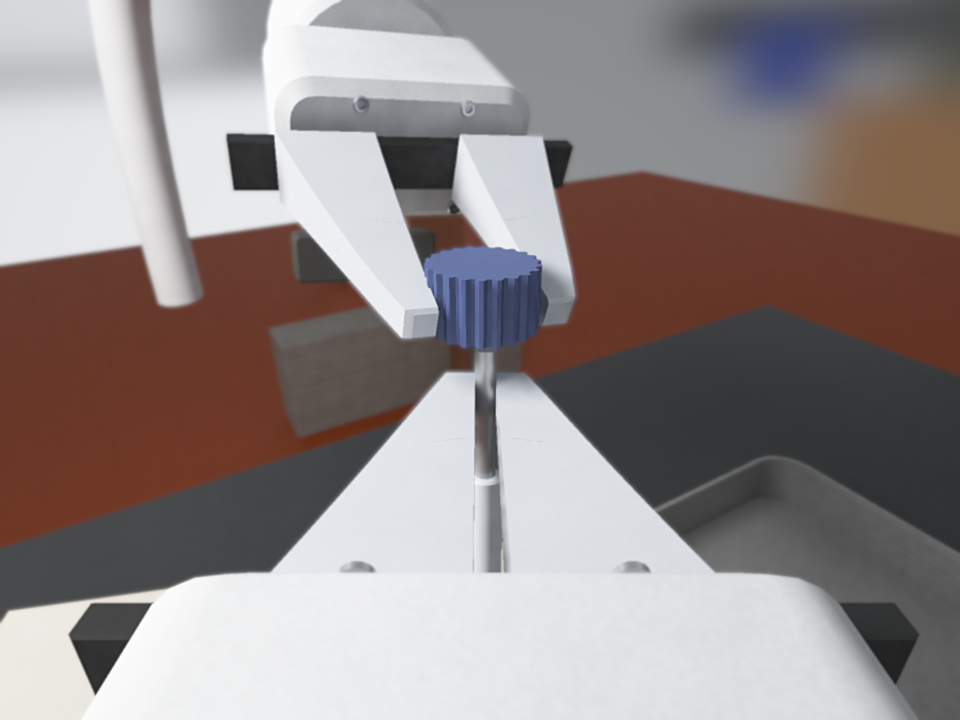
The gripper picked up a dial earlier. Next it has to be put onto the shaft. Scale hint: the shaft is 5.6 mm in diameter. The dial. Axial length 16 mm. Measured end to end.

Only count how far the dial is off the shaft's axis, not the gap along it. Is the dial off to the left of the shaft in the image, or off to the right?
It's off to the left.
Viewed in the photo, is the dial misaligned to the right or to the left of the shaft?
Left
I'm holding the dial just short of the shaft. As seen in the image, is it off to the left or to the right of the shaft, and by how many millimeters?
To the left, 1 mm
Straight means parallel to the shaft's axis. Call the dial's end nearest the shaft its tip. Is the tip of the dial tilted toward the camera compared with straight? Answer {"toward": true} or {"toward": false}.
{"toward": false}
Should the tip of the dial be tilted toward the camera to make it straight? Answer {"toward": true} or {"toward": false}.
{"toward": true}
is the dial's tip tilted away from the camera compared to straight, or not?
yes
